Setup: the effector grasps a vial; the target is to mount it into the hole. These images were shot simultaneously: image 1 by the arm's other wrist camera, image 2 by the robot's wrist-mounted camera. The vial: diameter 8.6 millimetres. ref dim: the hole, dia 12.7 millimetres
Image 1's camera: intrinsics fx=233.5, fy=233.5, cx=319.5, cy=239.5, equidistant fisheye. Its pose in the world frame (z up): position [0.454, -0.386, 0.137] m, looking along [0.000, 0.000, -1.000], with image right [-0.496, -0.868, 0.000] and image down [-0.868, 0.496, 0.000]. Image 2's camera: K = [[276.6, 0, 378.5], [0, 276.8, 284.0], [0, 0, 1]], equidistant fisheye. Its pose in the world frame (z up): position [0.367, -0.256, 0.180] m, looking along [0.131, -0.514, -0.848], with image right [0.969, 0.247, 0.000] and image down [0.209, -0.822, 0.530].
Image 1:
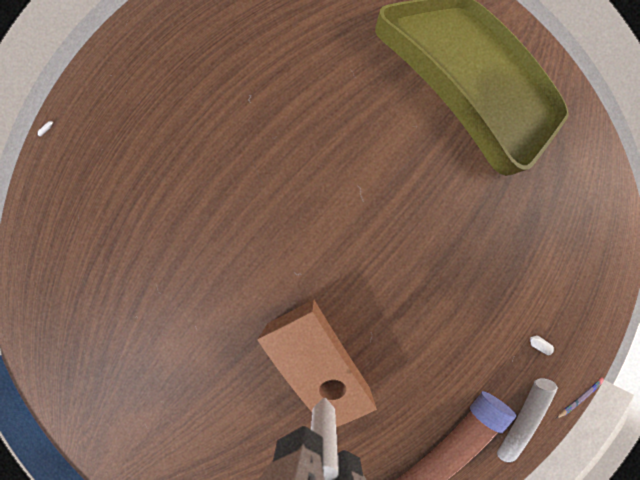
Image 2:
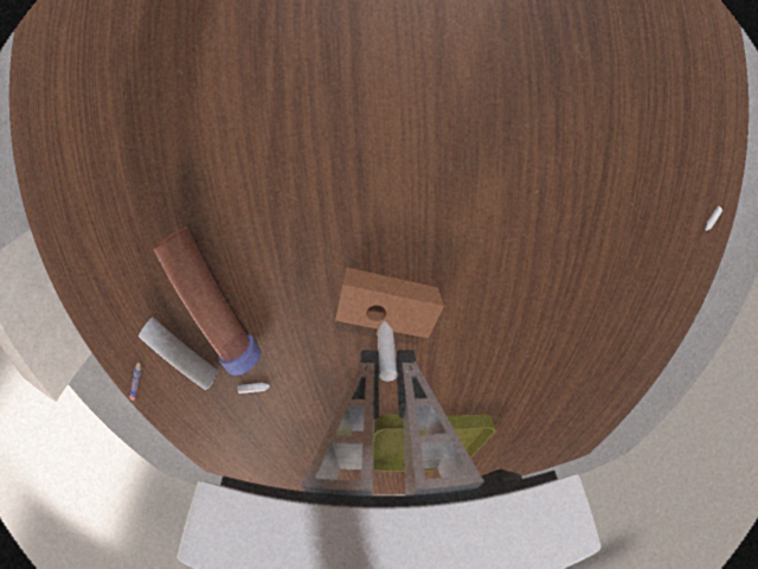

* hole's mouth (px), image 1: (332, 390)
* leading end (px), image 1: (324, 399)
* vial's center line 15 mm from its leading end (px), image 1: (323, 422)
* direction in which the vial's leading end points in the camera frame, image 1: [0.02, 0.02, 1.00]
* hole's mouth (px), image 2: (376, 313)
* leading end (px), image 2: (384, 322)
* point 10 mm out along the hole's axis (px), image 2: (376, 323)
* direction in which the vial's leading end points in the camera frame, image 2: [-0.03, -0.53, 0.85]
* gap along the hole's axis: 10.3 mm
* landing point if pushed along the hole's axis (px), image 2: (384, 311)
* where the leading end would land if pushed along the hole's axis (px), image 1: (323, 386)

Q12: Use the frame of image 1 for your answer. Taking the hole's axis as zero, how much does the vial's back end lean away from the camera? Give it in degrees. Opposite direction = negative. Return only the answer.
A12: -1

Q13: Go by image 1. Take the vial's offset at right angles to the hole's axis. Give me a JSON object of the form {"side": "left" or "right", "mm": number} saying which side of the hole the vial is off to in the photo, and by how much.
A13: {"side": "left", "mm": 4.0}

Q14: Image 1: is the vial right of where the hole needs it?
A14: no

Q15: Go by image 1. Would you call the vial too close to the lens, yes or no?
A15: Yes

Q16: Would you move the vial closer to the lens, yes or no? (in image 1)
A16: No

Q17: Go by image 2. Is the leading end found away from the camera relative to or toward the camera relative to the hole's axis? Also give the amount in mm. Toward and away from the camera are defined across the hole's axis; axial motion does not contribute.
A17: 1.2 mm toward

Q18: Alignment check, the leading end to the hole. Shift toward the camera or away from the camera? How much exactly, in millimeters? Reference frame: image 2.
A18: 1.2 mm away
